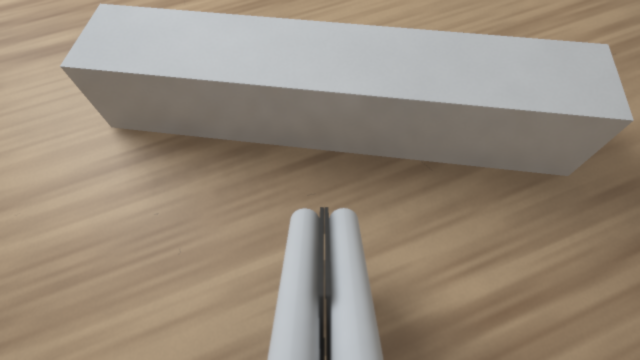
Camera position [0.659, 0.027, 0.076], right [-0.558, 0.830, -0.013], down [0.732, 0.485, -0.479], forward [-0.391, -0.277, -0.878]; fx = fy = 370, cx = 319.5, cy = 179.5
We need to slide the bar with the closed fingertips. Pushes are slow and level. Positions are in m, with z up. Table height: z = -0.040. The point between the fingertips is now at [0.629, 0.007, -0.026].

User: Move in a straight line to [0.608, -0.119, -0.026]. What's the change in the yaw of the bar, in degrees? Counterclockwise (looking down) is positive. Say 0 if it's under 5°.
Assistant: -17

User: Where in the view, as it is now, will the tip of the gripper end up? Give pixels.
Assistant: [92, 34]

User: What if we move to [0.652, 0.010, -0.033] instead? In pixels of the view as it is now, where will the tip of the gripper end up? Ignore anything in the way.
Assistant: [287, 320]

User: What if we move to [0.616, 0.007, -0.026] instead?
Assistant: [348, 207]

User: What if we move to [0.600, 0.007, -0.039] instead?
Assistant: [370, 188]
